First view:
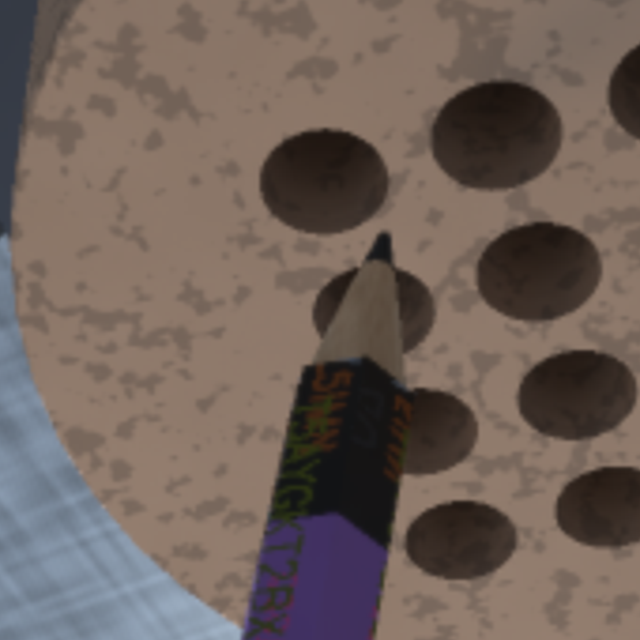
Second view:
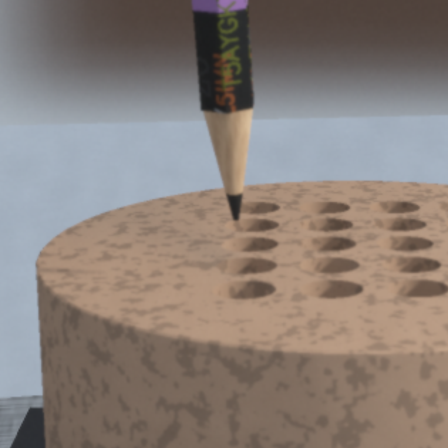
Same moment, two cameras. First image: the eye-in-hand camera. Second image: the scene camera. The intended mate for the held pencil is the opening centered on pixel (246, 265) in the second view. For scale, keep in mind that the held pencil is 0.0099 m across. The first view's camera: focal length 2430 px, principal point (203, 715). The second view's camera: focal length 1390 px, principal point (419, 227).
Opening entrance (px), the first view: (496, 137)
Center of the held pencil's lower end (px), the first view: (384, 235)
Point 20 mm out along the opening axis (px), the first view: (508, 292)
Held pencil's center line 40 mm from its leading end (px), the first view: (316, 589)
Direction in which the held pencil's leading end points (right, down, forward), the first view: [0.17, -0.74, 0.65]
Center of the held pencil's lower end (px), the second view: (236, 219)
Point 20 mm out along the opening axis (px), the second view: (245, 157)
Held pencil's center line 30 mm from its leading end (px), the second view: (223, 49)
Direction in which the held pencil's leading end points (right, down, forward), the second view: [0.02, 0.93, 0.37]
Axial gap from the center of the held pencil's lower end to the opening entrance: 11 mm
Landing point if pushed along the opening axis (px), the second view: (237, 280)
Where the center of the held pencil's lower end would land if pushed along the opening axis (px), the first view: (382, 153)

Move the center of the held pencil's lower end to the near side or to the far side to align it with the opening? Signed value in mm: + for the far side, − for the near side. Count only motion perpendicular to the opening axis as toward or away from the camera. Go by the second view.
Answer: 9

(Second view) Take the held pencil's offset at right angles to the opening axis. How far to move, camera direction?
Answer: 9 mm away from the camera.

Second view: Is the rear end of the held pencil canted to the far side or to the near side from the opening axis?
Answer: Near side

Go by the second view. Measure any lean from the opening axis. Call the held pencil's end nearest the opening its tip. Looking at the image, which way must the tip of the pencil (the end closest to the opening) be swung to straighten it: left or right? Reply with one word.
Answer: left

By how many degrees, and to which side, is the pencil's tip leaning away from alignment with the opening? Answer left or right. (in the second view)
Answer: 3 degrees, right

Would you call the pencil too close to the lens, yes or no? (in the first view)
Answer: No

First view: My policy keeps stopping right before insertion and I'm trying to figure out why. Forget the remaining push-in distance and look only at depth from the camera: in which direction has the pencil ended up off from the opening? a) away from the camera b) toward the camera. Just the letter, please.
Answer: a
